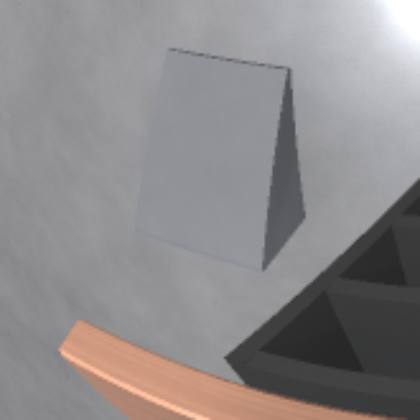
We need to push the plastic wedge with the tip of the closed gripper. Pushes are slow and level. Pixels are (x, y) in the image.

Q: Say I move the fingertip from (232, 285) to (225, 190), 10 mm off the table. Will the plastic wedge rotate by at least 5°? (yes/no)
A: no
